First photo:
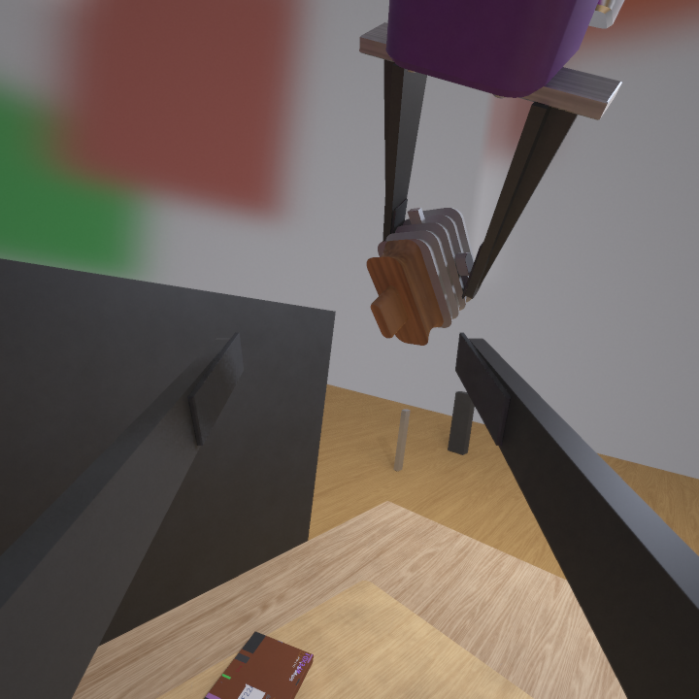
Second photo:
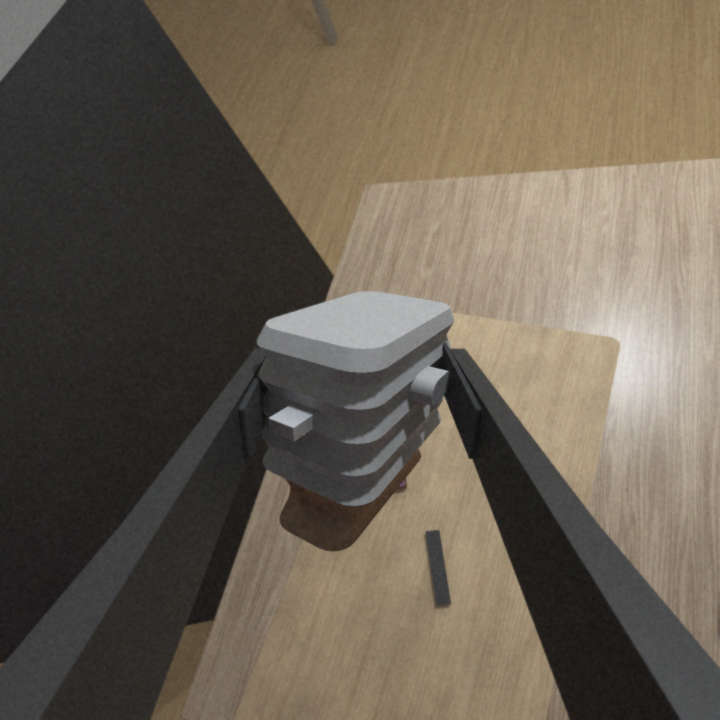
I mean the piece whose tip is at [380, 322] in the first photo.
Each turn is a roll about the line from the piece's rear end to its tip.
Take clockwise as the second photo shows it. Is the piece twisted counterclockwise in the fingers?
no

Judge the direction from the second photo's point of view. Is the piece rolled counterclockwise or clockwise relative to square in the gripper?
clockwise

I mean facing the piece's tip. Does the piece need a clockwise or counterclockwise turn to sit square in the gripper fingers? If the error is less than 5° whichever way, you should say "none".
clockwise
